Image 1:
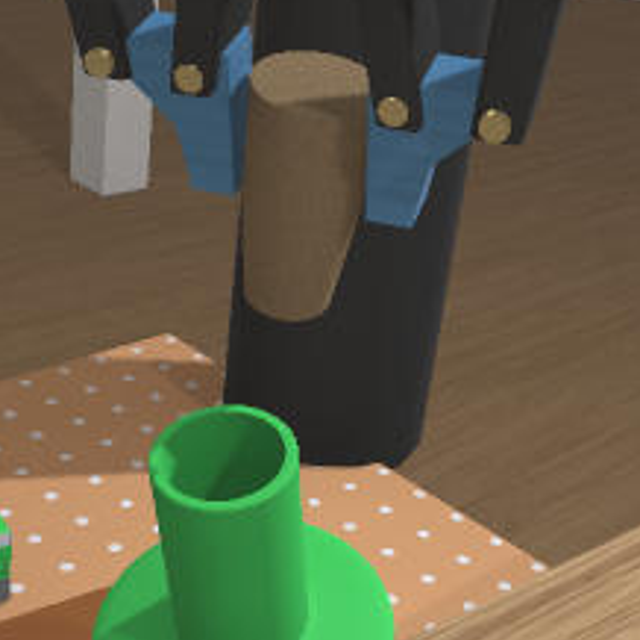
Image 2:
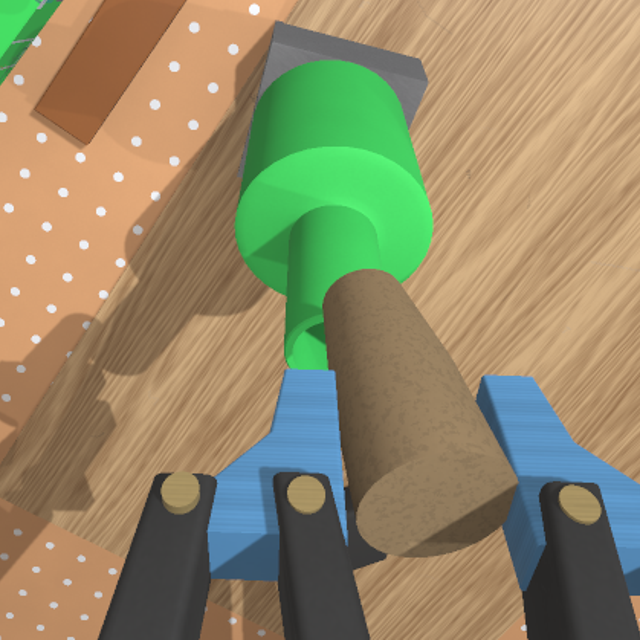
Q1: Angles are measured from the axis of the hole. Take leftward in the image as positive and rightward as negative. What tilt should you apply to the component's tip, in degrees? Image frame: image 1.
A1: -10°
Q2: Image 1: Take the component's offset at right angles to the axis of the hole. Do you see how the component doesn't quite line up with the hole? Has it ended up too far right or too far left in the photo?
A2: It's ended up too far right.
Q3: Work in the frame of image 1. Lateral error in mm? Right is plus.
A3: 13.4 mm
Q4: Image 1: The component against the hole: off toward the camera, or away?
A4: away
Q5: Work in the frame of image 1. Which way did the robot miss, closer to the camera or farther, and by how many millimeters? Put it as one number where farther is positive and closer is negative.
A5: +25.0 mm
